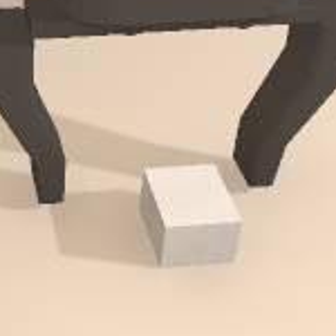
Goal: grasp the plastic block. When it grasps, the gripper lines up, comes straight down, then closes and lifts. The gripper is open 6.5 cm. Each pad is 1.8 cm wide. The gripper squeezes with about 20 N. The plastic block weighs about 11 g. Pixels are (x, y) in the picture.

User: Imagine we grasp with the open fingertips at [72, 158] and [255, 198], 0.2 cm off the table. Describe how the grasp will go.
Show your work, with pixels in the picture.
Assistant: Way in: clear.
The fingers overlap it by 1.6 cm from their tips.
They only catch its edge, so the first finger pushes it aside.
Answer: A finger catches its edge, and pushes it aside.
